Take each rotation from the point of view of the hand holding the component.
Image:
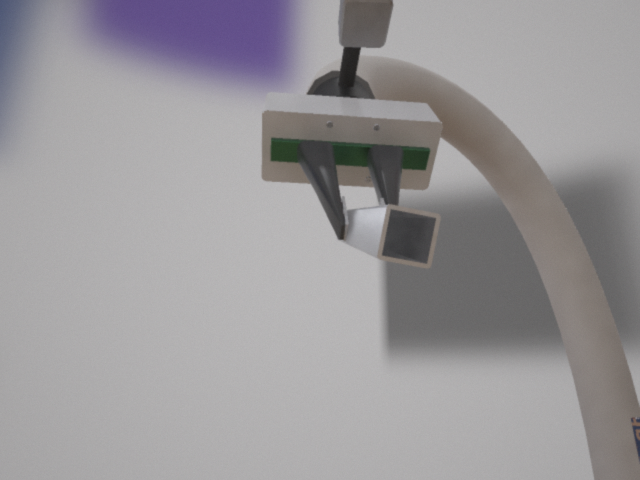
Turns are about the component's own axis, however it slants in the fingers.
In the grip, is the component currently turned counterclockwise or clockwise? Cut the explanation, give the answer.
counterclockwise
